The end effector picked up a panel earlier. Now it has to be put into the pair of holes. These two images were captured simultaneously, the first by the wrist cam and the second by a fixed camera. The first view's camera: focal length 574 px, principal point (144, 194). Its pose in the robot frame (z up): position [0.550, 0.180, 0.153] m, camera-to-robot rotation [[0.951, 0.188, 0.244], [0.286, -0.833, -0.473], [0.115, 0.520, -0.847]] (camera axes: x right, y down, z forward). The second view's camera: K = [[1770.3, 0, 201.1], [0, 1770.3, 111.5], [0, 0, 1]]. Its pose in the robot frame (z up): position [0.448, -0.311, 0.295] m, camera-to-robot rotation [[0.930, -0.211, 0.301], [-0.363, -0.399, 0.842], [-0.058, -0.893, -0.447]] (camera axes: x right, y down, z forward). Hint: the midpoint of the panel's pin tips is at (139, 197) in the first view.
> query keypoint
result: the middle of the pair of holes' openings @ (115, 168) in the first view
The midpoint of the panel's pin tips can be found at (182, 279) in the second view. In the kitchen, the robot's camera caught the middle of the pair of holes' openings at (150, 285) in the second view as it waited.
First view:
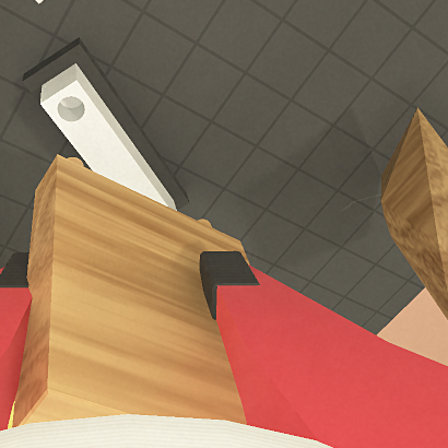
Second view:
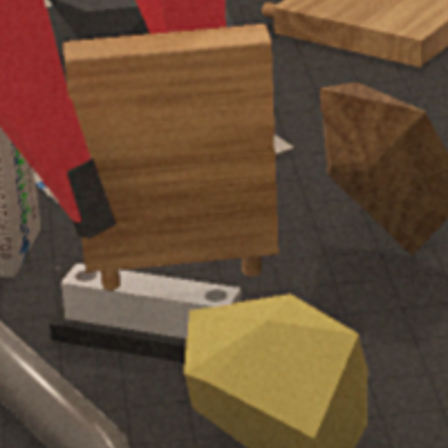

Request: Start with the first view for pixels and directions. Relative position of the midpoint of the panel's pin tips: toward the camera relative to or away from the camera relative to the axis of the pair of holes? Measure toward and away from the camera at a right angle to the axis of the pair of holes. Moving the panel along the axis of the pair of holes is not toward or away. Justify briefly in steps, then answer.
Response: The first view: tip at (139, 197), pair of holes at (115, 168)
The second view: tip at (182, 279), pair of holes at (150, 285)
Let g be the gap along the axis, d the offset away from the first view's camera, and s the offset to the right in the first view
s ≈ 5.0 mm
In the first view it looks 8.7 mm out along the axis: 0.49 g + 0.87 d - 0.03 s = 8.7
In the second view it looks 0.9 mm out along the axis: 0.85 g - 0.39 d + 0.35 s = 0.9
Solving: g = 2.9 mm, d = 8.5 mm
Answer: away
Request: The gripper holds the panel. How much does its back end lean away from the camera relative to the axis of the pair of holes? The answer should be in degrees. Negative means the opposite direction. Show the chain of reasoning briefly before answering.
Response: Tip at (139, 197)
50 mm back along its center line: (164, 334)
If it were straight, that would be at (167, 329)
The difference has a component of 4.3 px away from the camera
At about 3.62 px/mm, that's 4.3 / 3.62 = 1.2 mm
Its back end leans asin(1.2 / 50) = 1° that way, so its tip points toward the camera
Answer: 1
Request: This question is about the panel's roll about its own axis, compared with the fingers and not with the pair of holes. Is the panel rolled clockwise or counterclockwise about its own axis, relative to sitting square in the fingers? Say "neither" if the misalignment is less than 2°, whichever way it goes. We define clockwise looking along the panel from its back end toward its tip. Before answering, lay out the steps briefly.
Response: Across its tip, its midline runs from (63, 161) to (208, 229)
Square in the fingers, that would run from (53, 201) to (224, 193)
So it's rolled about 32° clockwise
Answer: clockwise
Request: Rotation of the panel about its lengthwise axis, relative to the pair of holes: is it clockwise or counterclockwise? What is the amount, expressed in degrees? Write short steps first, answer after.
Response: Across its tip, its midline runs from (63, 161) to (208, 229)
Matched to the pair of holes, that would run from (91, 133) to (181, 252)
So it's rolled about 26° counterclockwise
Answer: counterclockwise, 26°
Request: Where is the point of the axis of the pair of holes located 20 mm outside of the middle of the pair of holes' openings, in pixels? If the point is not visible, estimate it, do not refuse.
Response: (121, 208)
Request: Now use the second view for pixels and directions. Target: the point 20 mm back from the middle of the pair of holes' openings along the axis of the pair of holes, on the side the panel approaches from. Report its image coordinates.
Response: (145, 226)
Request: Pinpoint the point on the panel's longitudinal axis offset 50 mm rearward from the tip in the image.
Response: (172, 129)
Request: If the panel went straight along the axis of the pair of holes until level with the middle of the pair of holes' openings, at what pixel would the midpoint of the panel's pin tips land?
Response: (182, 288)
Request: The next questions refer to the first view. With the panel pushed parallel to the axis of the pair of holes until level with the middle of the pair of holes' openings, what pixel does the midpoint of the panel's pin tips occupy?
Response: (138, 191)
